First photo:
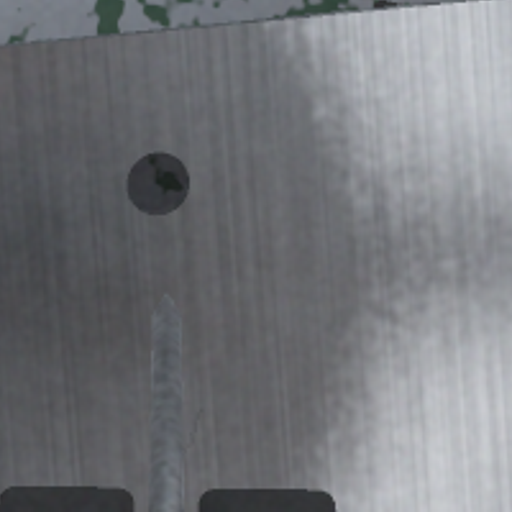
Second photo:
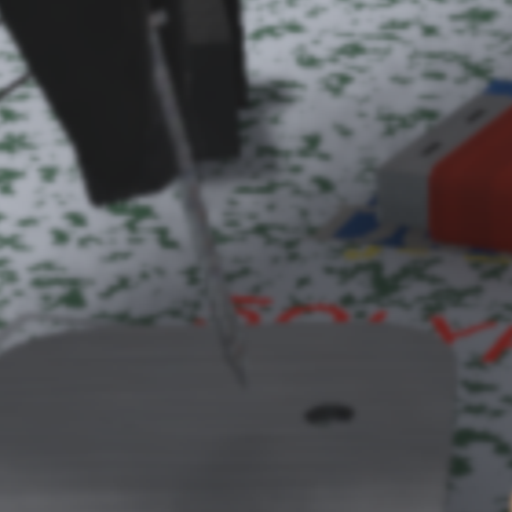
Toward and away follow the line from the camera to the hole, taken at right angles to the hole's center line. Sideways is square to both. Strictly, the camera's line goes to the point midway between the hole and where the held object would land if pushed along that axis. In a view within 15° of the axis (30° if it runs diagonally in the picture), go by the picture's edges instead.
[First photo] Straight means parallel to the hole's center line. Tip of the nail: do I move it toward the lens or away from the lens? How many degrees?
Away from the lens, 7°
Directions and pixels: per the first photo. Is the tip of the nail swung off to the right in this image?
Yes.
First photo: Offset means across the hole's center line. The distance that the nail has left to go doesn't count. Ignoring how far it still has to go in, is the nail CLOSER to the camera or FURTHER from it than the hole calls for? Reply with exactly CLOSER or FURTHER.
FURTHER
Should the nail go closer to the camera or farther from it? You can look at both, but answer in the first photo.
Closer
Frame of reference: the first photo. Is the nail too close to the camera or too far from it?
Too far
